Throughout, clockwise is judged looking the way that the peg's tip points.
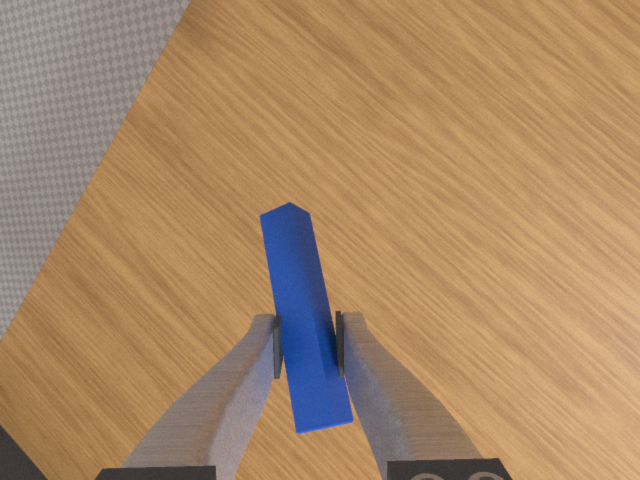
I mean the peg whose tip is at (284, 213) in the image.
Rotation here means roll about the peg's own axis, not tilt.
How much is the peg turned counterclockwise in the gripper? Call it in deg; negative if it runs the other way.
+29

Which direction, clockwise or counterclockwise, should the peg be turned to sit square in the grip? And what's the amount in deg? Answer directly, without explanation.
clockwise, 29 degrees
